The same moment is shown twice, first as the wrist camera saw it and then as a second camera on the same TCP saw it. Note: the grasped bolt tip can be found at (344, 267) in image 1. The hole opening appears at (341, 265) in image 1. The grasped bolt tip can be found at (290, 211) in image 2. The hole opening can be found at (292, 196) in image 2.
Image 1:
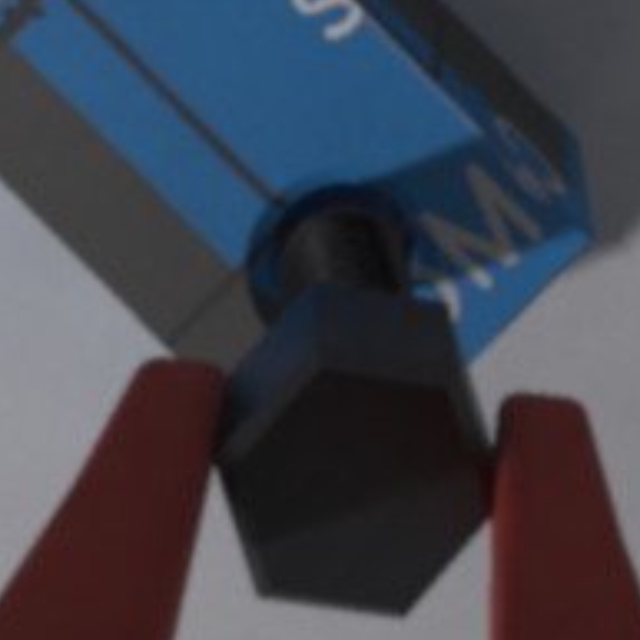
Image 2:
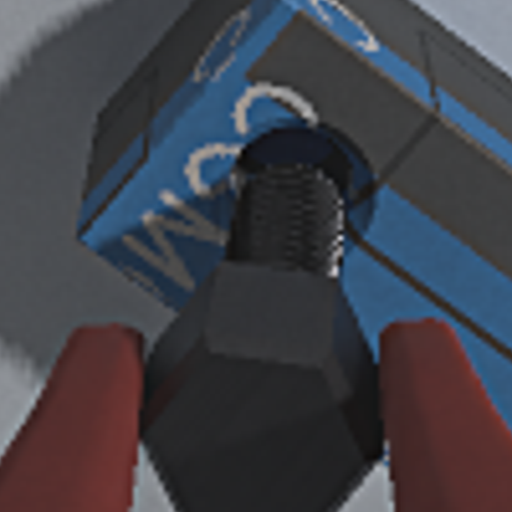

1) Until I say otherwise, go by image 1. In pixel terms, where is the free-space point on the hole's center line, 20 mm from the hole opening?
(322, 385)

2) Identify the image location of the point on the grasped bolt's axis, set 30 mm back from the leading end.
(358, 472)

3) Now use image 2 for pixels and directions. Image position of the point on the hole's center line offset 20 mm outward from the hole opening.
(297, 330)

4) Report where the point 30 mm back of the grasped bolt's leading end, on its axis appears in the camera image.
(258, 430)

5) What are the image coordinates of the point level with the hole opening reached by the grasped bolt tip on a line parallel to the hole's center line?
(289, 202)

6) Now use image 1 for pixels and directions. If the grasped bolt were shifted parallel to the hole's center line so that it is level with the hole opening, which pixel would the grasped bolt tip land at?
(345, 258)

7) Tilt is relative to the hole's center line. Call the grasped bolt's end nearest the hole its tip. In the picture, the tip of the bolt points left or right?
left

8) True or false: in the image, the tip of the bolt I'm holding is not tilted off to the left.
False

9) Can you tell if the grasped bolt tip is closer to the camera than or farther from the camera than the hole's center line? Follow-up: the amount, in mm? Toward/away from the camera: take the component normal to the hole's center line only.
closer, 0.5 mm

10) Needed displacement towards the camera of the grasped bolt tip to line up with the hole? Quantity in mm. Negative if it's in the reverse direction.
-0.5
